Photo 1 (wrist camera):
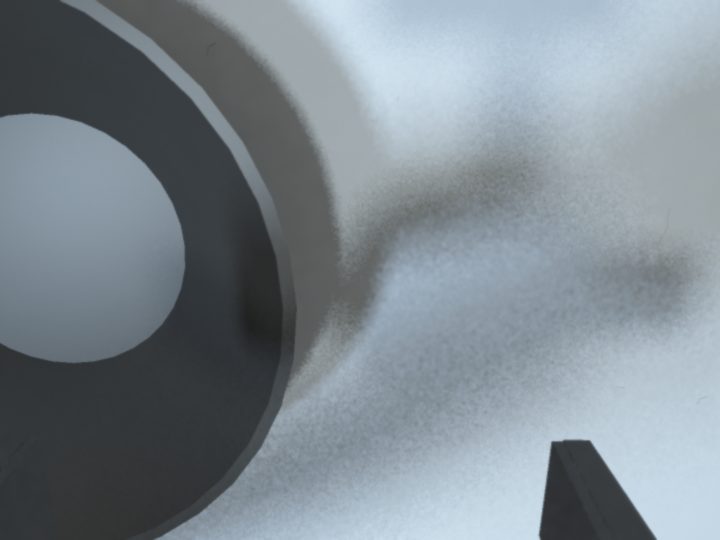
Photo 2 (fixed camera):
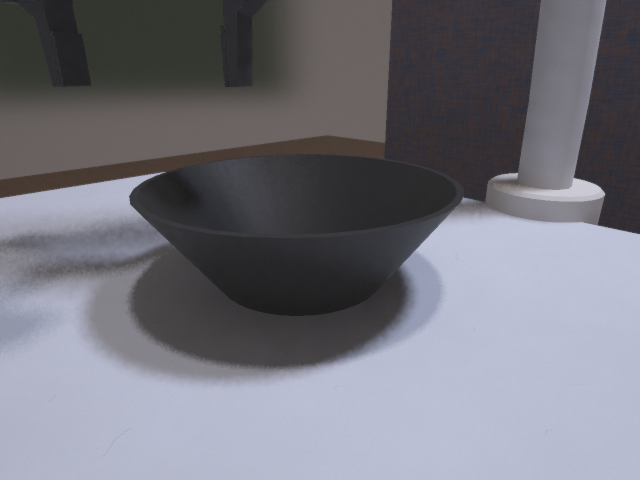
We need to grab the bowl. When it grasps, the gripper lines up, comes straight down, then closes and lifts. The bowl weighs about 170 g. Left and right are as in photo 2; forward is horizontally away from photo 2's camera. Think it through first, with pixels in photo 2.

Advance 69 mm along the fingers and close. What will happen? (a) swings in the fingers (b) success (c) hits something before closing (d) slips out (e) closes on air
Open fingertips: [101, 199] and [241, 207]
Their height above the table: 34 mm
Way in: clear.
The fingers overlap it by 21 mm from their tips.
Width at the pads: 22 mm
Once gripped, the pads press on it about 20° from head-on.
Weight: about 170 g
Center of mass: [300, 236], 75 mm horizontally from the middle of where it's gripped
That's more twist than the pads can resist.
Answer: a
